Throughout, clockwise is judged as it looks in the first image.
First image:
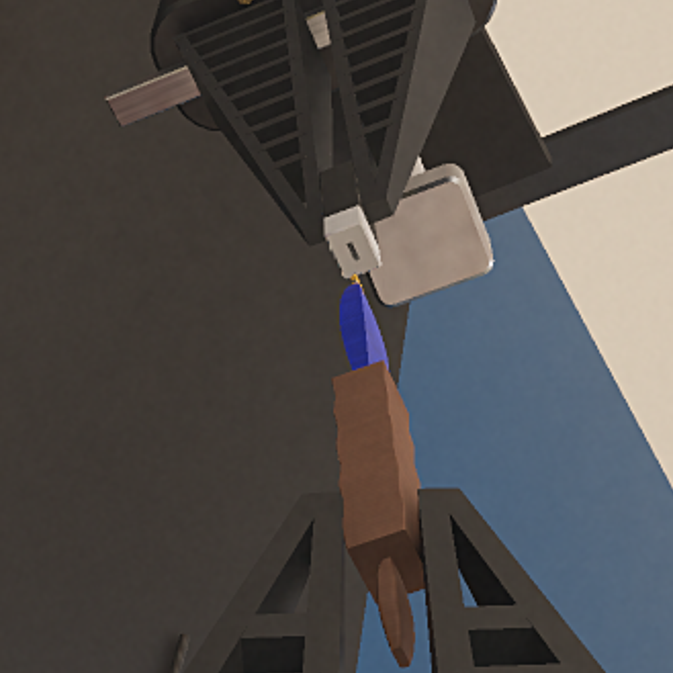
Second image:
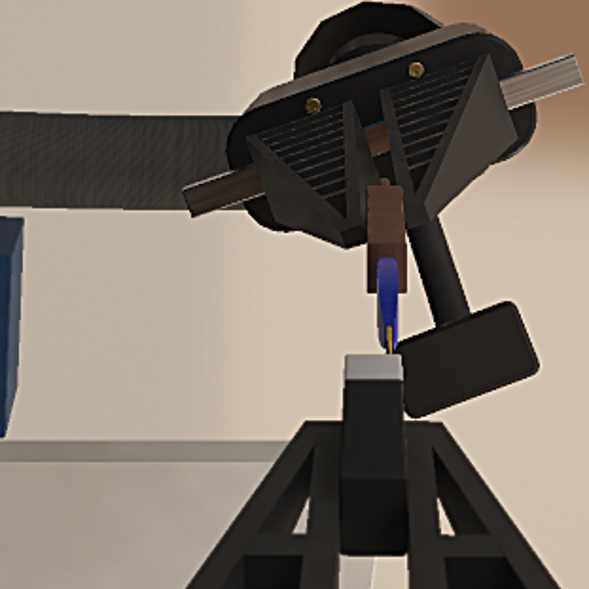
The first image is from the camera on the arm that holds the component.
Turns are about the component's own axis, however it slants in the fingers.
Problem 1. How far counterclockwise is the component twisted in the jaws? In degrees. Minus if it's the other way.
+19
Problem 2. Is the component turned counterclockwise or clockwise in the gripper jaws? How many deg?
Counterclockwise, 19 degrees
